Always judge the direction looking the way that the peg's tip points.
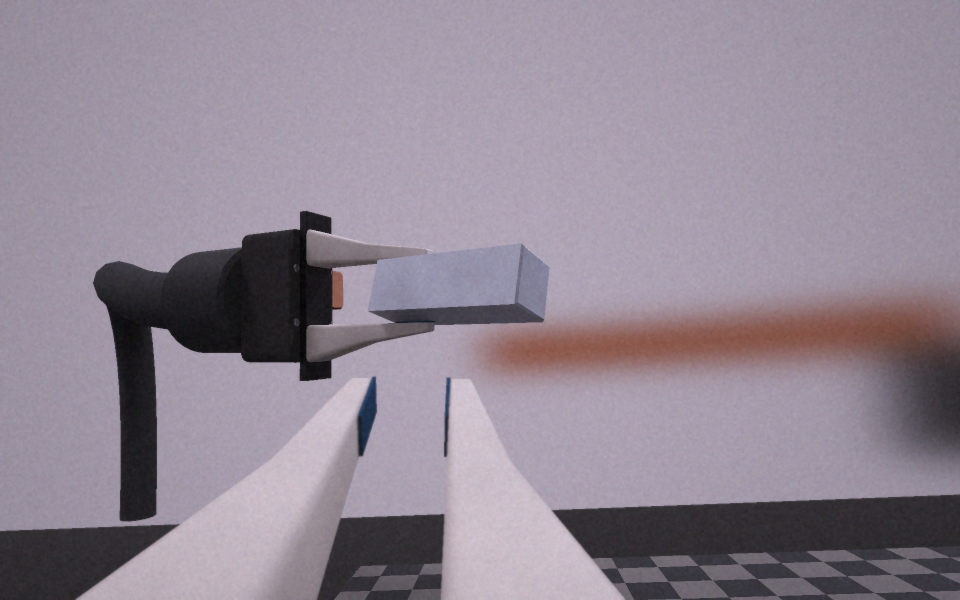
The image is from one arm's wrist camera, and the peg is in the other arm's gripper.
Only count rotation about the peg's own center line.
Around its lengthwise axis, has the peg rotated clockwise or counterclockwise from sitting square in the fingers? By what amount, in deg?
counterclockwise, 16 degrees
